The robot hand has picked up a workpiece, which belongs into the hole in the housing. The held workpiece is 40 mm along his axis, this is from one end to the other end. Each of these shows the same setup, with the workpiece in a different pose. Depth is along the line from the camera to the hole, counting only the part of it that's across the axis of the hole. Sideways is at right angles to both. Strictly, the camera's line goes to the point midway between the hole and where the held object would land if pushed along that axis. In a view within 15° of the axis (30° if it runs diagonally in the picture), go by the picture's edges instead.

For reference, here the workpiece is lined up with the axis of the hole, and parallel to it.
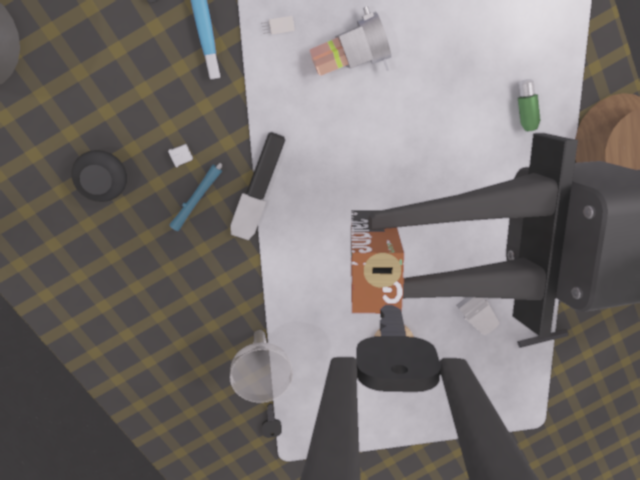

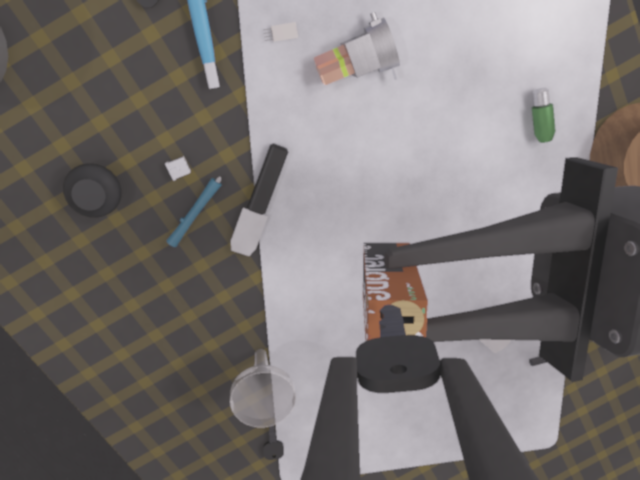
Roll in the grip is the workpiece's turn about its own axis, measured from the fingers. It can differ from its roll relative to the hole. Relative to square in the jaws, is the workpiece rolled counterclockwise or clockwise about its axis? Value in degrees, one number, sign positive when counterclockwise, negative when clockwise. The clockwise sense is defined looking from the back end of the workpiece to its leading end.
6.7

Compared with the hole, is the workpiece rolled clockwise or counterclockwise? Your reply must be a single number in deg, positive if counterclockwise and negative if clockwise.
6.7

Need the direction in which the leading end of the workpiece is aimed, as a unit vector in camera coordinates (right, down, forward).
[0.03, -0.33, 0.94]

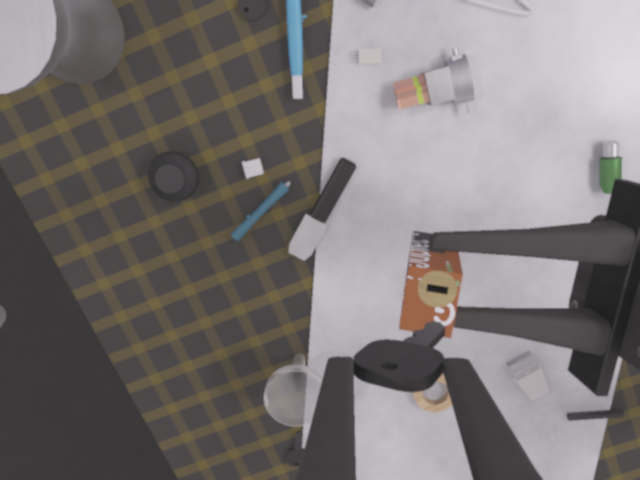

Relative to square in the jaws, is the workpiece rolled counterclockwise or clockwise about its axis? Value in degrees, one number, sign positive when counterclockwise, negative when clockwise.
-1.0

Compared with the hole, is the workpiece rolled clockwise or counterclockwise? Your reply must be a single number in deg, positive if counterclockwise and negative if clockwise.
6.3

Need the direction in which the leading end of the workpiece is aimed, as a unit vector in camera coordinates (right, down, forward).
[0.48, -0.18, 0.86]

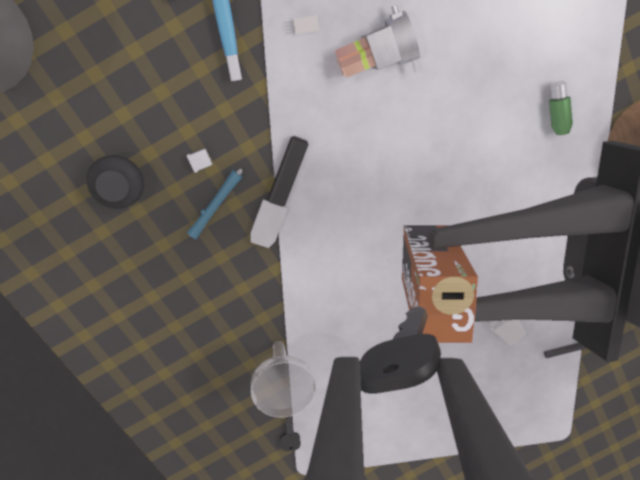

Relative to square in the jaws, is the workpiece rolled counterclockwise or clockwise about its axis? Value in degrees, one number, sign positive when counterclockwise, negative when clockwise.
21.6

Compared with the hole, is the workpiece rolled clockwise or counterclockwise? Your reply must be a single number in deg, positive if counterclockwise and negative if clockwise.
21.6

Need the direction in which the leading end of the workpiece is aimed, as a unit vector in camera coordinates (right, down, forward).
[0.30, -0.31, 0.90]

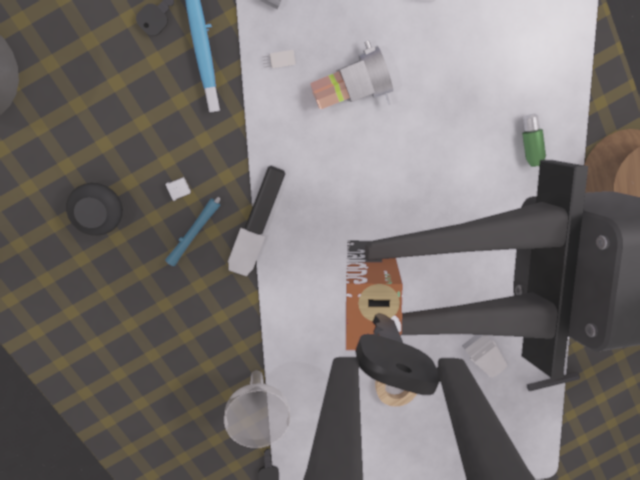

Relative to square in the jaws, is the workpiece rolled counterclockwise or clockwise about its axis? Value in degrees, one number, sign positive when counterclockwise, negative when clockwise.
-19.3

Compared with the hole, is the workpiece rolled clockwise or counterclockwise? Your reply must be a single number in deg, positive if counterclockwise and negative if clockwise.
-19.3

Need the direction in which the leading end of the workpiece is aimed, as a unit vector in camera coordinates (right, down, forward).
[-0.04, -0.24, 0.97]

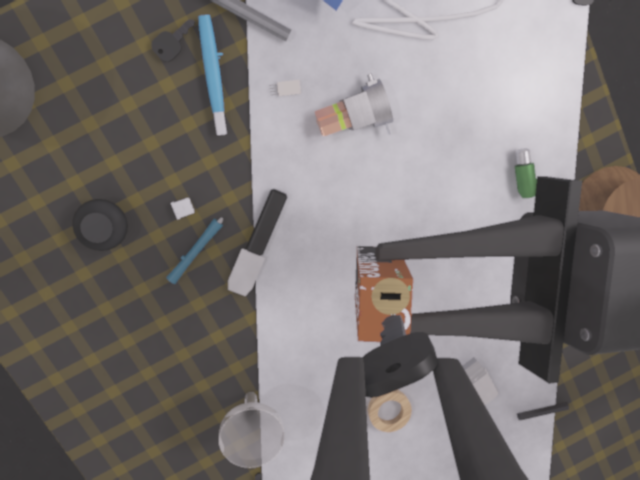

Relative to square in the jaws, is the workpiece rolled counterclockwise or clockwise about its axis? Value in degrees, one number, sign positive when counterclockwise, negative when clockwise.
26.4

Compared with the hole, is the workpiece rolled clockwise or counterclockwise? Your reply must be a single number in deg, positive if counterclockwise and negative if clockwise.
28.2

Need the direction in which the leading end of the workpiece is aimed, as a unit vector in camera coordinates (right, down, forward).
[0.07, -0.22, 0.97]

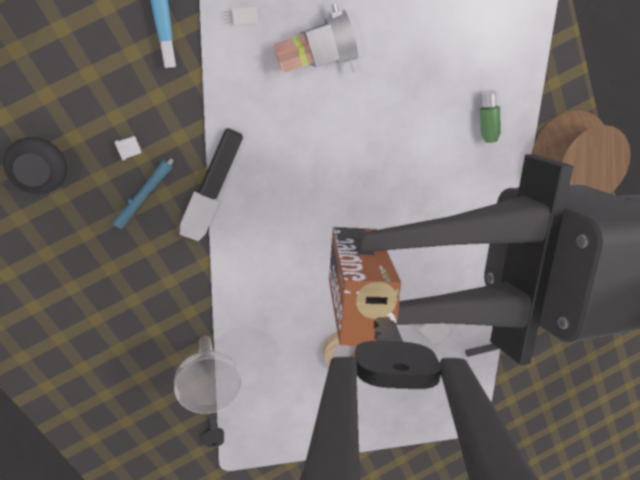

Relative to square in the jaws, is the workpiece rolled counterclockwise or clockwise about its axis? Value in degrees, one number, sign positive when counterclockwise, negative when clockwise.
-3.4

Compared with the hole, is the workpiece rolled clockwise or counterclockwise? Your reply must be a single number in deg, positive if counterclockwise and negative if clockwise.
0.3

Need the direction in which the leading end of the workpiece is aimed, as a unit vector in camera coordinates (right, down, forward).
[-0.03, -0.21, 0.98]

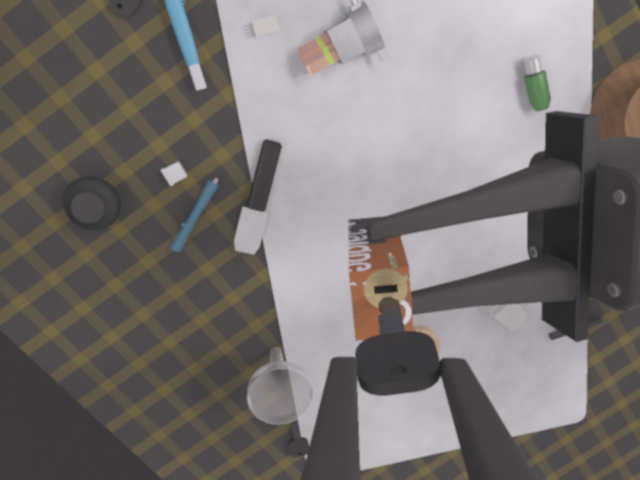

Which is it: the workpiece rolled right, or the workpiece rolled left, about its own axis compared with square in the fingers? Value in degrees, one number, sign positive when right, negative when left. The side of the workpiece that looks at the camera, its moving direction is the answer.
-9.4

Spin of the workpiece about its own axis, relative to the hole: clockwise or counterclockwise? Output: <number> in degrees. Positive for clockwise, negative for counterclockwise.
-3.7

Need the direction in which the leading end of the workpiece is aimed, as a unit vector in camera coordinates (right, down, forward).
[0.01, -0.40, 0.92]
